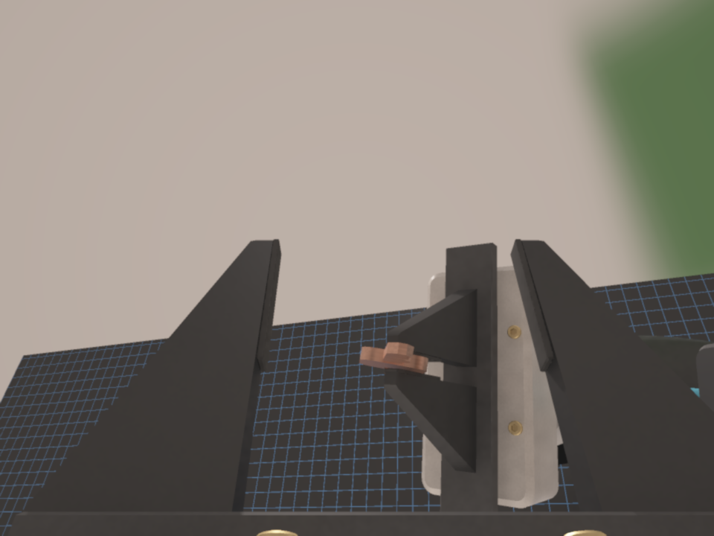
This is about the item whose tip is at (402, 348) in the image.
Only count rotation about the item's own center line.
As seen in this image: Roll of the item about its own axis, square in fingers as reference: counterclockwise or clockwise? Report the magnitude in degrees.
Clockwise, 6°

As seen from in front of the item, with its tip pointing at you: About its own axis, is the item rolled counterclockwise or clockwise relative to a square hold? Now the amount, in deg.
Clockwise, 6°
